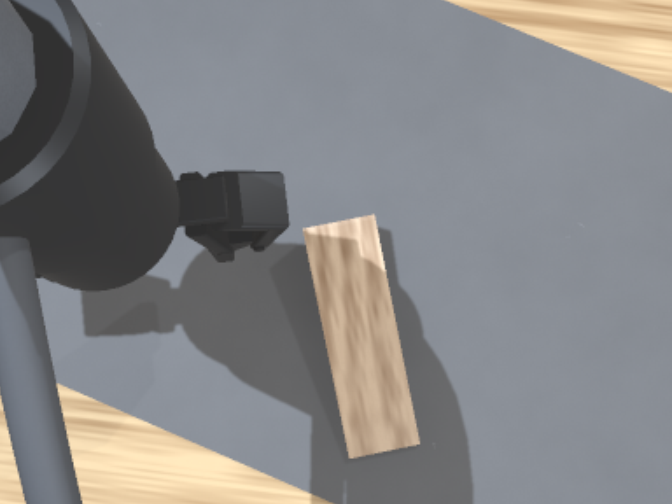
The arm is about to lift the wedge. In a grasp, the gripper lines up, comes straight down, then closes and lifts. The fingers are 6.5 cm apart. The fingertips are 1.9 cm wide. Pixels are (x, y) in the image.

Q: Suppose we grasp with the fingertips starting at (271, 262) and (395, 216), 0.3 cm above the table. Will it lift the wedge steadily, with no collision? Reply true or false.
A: true
